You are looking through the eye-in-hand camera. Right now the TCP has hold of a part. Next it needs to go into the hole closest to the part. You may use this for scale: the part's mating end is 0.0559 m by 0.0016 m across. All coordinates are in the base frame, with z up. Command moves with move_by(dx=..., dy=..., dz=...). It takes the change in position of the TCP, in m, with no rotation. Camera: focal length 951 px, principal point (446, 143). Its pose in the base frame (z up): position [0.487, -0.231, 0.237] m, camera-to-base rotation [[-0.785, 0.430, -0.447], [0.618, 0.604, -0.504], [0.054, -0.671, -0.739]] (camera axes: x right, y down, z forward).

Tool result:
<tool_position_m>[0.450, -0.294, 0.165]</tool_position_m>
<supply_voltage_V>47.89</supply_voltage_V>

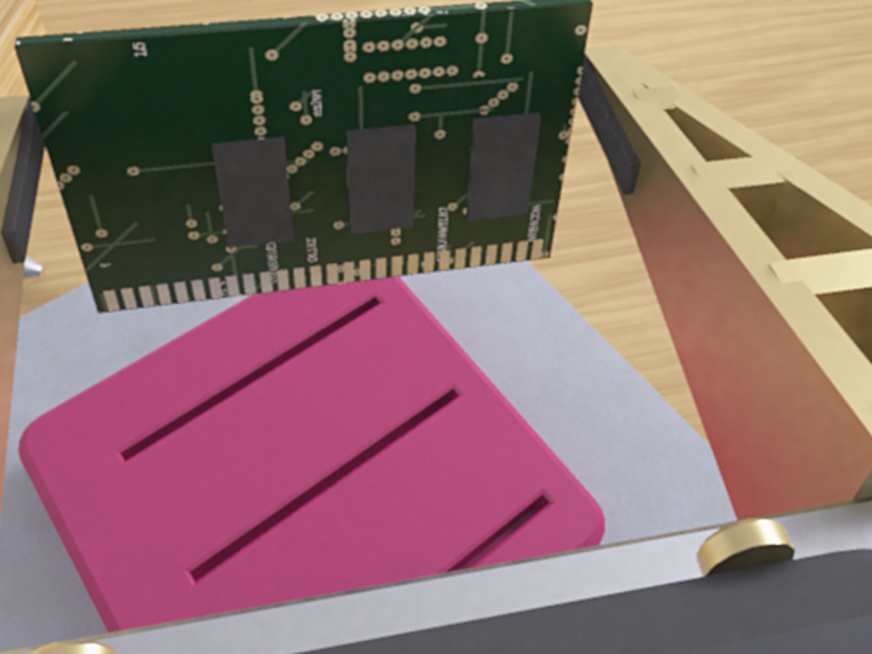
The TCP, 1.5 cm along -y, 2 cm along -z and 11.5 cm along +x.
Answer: move_by(dx=0.115, dy=-0.015, dz=-0.020)
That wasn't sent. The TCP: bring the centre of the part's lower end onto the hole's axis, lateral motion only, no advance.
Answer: move_by(dx=0.000, dy=-0.004, dz=0.000)
